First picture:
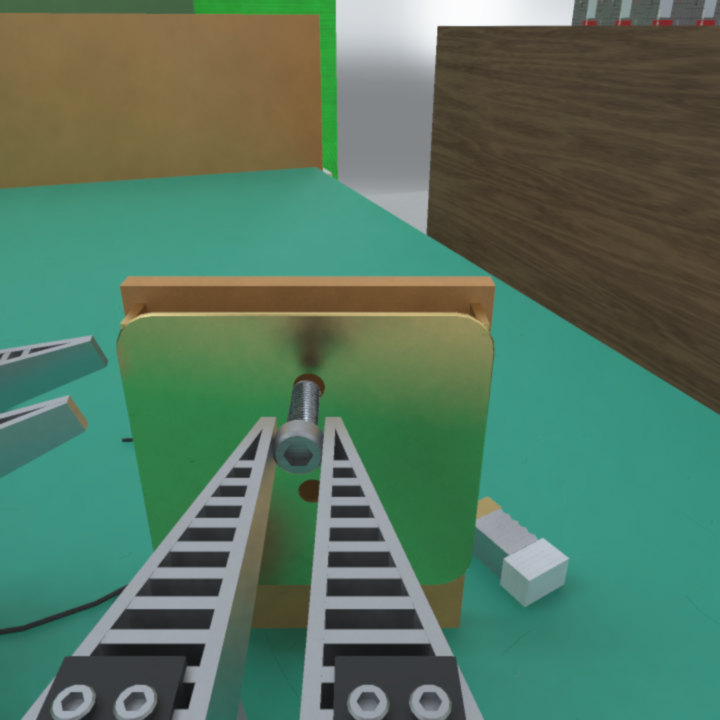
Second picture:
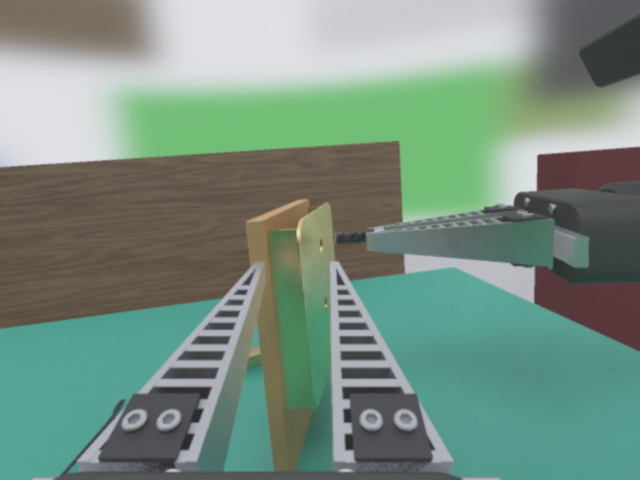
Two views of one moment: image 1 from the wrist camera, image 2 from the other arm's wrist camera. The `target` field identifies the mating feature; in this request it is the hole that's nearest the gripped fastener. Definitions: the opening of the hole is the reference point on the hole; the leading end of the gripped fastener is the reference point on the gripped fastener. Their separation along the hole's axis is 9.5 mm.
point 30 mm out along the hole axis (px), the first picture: (301, 445)
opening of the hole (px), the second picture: (321, 245)
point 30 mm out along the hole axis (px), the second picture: (369, 243)
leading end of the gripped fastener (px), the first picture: (306, 392)
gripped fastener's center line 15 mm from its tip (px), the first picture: (302, 421)

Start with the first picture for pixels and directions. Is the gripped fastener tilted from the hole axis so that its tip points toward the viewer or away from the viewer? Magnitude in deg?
0 deg
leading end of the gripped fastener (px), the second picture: (335, 238)
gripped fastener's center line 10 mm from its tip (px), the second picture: (351, 238)

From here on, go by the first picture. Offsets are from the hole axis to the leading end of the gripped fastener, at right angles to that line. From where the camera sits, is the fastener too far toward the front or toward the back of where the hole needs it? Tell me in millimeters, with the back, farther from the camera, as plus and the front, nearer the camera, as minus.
-3.8 mm
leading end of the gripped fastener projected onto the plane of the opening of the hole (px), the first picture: (308, 375)
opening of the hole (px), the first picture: (309, 387)
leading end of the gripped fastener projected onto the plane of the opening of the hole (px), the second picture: (320, 239)

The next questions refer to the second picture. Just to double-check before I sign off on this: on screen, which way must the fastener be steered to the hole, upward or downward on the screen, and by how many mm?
Downward, 3.8 mm

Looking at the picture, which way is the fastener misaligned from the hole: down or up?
Up
